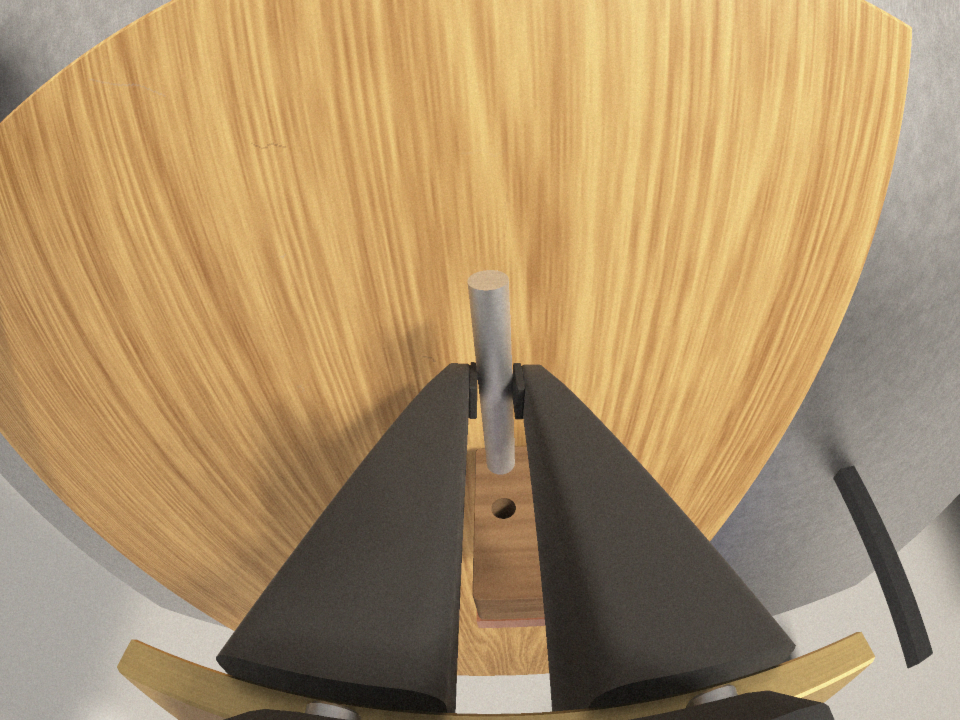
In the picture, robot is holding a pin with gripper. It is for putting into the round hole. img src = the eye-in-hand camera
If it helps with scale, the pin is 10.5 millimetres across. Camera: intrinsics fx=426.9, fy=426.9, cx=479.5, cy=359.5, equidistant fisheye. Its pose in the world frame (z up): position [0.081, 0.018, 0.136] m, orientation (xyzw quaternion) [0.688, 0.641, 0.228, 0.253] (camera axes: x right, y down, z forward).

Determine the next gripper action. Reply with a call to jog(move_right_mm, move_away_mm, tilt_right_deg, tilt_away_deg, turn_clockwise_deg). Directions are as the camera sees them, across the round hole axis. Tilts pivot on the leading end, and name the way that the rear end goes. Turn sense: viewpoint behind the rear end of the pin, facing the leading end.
jog(0.0, 0.1, 0, 0, 0)

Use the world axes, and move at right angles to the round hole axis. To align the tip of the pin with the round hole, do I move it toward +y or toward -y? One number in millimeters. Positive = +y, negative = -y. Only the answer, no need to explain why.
0.0

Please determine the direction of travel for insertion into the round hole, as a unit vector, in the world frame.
[1.00, 0.00, 0.00]

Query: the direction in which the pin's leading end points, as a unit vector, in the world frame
[1.00, 0.00, 0.00]
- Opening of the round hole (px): [503, 508]
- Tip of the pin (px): [500, 463]
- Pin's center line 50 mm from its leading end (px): [493, 361]
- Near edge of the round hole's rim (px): [504, 518]
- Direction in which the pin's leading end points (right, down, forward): [0.07, 0.76, 0.64]
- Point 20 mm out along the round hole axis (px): [502, 483]
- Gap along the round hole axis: 34.0 mm
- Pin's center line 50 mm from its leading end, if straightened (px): [493, 360]
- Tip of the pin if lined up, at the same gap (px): [500, 462]
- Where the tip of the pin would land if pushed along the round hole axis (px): [503, 508]
